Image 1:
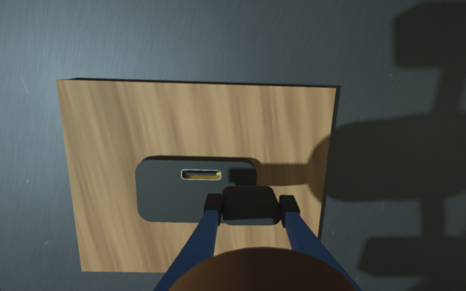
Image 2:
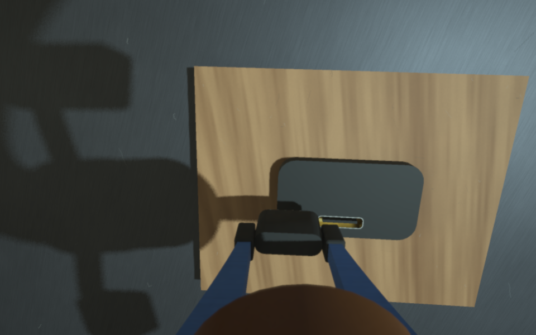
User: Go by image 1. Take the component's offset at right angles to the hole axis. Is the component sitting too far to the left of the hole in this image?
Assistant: No

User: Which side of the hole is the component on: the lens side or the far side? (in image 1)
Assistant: the far side

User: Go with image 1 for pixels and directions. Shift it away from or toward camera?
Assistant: Toward

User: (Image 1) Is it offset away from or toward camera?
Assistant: Away
